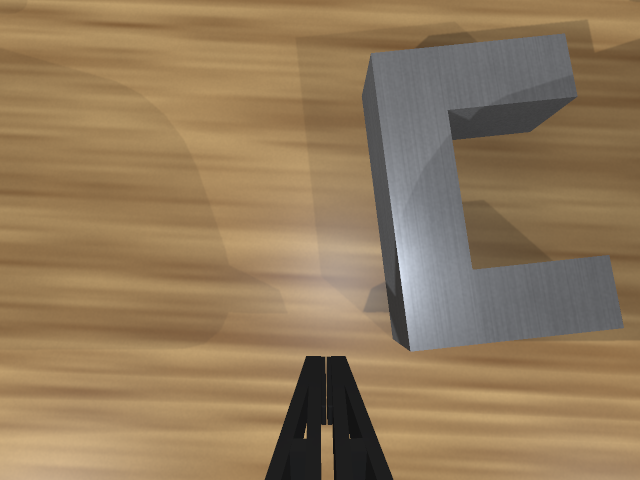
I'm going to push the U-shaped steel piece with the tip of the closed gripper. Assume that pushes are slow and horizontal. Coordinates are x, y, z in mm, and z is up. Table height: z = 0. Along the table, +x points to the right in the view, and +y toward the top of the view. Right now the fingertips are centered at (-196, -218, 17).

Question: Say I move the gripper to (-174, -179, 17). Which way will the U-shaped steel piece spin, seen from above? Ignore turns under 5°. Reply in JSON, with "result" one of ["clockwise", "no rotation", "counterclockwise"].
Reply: {"result": "no rotation"}
